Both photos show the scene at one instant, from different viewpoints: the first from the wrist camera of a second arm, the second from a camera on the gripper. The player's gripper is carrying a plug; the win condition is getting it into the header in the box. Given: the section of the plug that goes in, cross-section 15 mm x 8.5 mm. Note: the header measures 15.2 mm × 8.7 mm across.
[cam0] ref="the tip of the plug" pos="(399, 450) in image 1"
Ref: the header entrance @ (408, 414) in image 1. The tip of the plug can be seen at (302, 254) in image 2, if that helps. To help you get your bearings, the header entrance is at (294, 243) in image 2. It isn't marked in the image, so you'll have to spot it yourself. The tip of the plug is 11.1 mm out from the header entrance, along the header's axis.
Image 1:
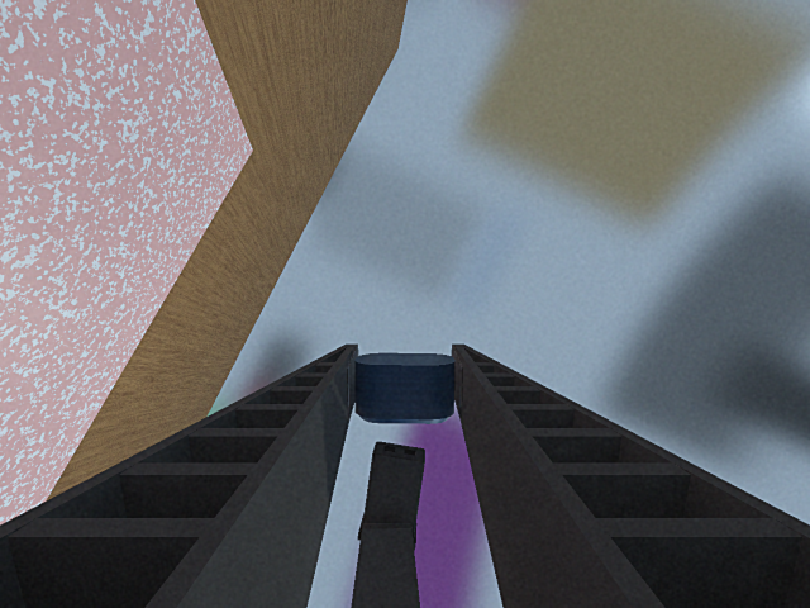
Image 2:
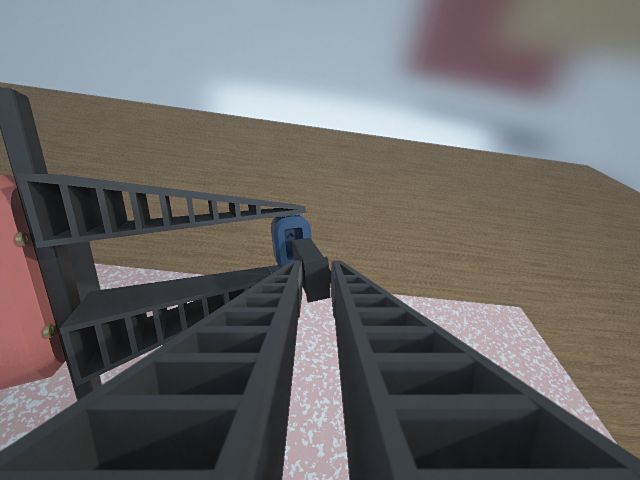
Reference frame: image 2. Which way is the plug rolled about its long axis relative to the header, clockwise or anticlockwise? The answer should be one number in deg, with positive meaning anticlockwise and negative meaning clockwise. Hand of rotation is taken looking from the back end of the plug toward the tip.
+2

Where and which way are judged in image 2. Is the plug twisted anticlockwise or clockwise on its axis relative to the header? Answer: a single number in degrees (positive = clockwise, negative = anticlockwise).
-2

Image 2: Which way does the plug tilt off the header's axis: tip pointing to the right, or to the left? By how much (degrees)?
1 deg left

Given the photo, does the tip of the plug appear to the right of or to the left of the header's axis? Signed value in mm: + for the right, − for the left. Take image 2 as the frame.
+1.6

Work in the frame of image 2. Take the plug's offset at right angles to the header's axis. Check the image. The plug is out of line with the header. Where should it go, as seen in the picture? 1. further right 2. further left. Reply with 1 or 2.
2

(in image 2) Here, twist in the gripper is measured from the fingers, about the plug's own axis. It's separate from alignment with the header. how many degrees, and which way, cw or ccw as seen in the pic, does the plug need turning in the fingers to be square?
4° cw

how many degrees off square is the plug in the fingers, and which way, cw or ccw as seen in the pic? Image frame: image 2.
4° ccw

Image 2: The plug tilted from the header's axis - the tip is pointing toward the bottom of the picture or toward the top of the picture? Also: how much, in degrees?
8 deg up

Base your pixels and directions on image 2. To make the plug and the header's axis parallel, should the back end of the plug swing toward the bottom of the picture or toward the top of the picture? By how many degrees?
8 deg up

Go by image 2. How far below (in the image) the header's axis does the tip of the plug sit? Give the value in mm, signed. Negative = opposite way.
+2.3

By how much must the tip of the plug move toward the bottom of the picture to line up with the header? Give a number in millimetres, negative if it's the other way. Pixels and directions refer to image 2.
-2.3
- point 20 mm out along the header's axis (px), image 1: (408, 483)
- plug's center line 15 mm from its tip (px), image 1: (392, 500)
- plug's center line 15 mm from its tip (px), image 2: (310, 268)
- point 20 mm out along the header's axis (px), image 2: (303, 254)
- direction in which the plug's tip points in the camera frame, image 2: [-0.27, -0.34, 0.90]
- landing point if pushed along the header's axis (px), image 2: (298, 248)
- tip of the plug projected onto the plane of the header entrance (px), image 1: (399, 412)

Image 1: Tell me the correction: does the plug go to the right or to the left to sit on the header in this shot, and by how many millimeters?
To the right, 2.4 millimeters

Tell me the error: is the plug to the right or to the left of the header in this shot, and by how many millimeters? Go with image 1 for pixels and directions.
To the left, 2.4 millimeters

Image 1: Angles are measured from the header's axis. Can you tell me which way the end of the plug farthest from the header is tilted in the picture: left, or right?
Left

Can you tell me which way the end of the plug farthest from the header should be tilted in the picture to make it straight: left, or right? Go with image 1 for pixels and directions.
Right

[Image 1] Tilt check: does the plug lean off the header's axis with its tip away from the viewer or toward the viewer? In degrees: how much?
1 deg toward

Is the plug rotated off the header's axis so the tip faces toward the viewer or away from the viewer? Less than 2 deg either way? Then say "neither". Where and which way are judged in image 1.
neither
